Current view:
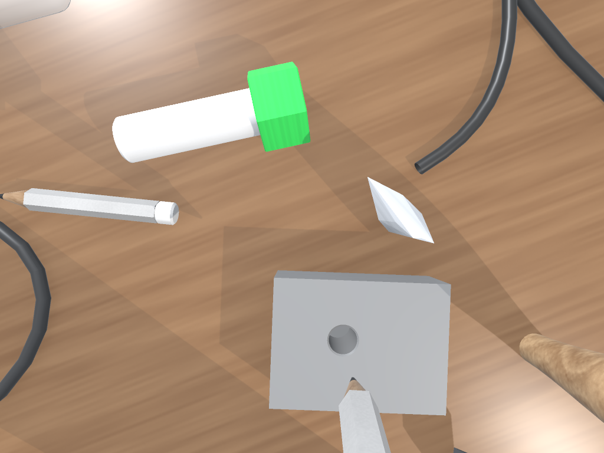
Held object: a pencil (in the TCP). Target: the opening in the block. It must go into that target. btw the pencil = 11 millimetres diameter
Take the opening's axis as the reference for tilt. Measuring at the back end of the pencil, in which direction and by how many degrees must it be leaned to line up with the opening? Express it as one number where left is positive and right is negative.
-4.0°
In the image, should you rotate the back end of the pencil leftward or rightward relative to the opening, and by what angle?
Rightward, 4.0°
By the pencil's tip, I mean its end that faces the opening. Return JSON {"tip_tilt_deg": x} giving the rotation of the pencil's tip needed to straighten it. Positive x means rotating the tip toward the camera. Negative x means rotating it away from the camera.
{"tip_tilt_deg": -3.9}
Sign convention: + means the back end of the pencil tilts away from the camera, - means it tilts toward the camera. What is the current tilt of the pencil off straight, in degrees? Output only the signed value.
+3.9
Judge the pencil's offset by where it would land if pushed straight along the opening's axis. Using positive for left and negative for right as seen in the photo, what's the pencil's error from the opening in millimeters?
+1 mm
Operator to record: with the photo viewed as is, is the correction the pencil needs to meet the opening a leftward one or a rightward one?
Rightward
